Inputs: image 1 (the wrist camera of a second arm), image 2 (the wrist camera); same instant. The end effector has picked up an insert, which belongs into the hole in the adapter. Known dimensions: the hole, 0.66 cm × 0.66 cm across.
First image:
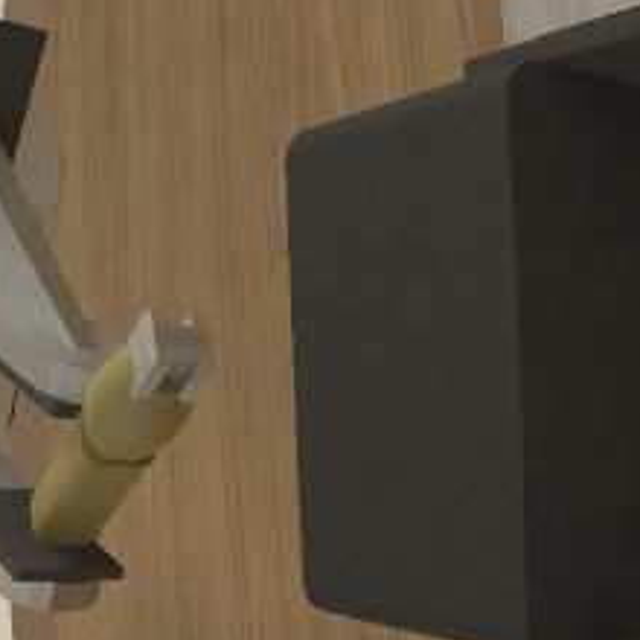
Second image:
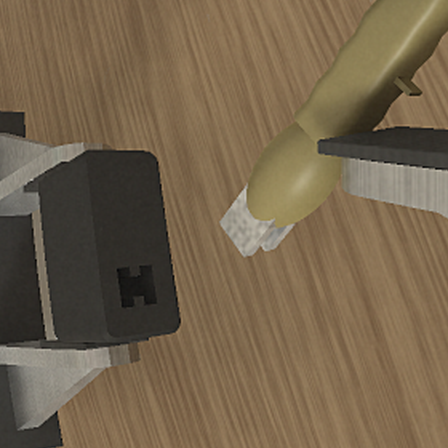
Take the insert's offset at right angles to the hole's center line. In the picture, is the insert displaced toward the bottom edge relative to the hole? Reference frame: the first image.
Yes
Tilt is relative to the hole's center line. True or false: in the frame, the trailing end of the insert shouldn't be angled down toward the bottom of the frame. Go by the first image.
True
